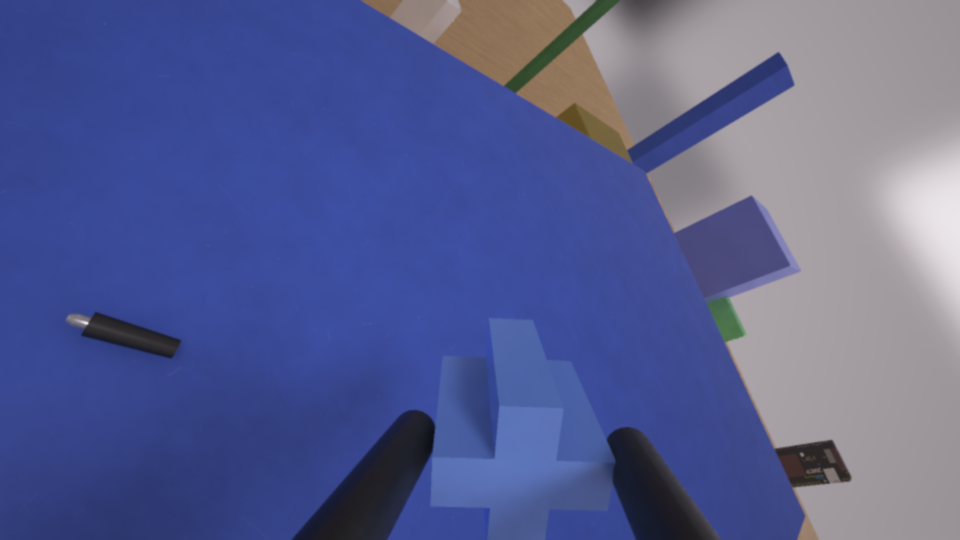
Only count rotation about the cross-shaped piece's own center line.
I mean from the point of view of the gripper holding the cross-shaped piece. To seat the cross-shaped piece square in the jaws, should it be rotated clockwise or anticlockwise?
Anticlockwise
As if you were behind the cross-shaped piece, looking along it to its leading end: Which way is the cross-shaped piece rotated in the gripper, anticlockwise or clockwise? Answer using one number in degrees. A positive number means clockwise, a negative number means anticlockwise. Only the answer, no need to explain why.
3
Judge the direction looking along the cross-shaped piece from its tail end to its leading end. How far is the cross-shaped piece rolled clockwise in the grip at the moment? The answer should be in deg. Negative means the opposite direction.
3
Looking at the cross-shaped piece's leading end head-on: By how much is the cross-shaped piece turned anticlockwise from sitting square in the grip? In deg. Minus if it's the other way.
3
